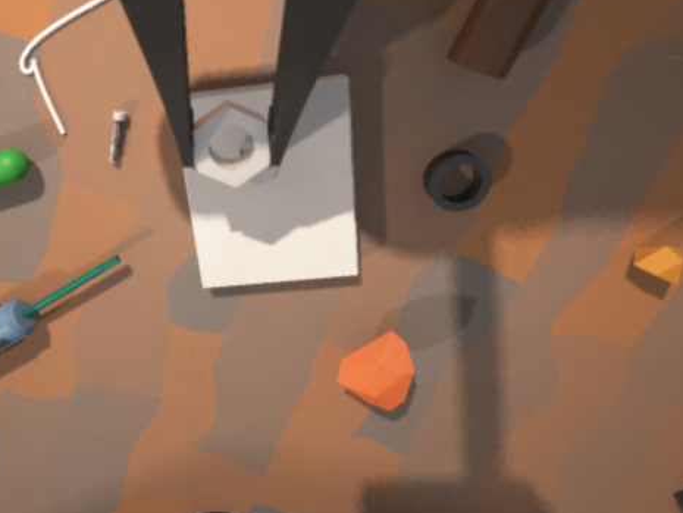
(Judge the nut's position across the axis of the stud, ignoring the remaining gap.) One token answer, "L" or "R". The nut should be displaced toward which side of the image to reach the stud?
R
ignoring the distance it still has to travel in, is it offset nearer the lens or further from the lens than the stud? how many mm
nearer the lens, 12.1 mm
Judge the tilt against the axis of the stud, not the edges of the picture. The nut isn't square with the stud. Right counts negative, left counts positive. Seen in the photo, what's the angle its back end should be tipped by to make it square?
5°
